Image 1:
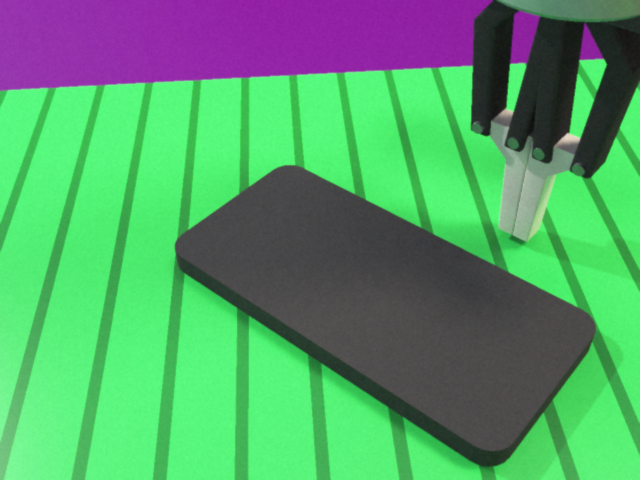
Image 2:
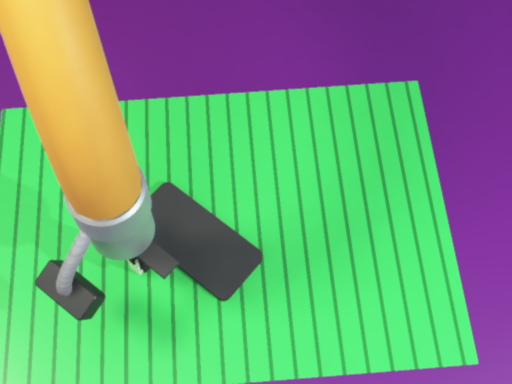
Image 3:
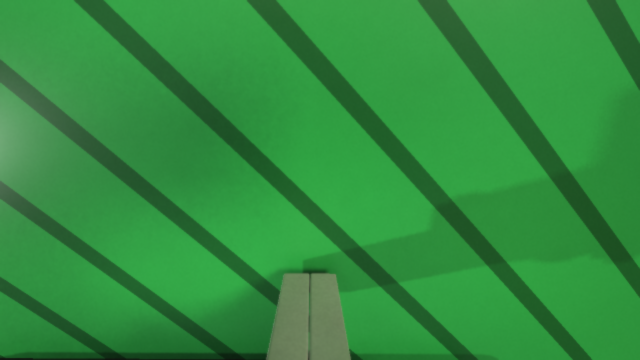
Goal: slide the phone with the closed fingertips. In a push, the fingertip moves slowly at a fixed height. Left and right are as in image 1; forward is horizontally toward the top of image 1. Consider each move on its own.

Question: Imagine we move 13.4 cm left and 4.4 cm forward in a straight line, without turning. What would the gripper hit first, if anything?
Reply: The phone

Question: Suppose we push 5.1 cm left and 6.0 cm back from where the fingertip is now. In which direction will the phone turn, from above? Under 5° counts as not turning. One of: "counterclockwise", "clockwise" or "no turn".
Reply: clockwise

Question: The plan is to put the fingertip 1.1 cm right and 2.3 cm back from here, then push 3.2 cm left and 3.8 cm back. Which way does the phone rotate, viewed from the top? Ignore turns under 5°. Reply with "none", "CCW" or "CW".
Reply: CW

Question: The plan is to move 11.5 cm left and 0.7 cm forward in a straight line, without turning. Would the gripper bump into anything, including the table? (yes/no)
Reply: yes

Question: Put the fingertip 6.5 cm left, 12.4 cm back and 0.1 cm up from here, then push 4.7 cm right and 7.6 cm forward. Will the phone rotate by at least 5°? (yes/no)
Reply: yes

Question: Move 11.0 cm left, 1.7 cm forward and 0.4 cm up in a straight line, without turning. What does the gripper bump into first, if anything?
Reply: The phone

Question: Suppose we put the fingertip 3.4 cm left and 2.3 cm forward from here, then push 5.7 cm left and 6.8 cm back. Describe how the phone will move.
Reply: It slides, and turns counterclockwise by about 35° (seen from above).

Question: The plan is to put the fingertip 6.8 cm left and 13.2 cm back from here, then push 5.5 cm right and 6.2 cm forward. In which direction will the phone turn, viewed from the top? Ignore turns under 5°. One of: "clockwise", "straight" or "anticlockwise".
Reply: anticlockwise

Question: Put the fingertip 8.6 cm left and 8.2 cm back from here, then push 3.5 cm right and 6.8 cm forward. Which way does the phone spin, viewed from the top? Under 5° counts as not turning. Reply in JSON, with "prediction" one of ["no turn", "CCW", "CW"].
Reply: {"prediction": "no turn"}

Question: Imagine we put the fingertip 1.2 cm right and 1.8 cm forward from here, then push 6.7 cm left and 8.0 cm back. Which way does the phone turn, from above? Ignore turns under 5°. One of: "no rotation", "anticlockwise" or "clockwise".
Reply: clockwise

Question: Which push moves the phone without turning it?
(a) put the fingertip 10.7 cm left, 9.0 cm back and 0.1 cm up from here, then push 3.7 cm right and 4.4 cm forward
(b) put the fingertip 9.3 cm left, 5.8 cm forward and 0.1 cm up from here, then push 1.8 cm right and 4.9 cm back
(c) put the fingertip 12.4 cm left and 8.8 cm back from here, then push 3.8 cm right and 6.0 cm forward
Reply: (a)

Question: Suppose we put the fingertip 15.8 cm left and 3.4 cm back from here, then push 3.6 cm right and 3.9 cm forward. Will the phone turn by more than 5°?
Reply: Yes
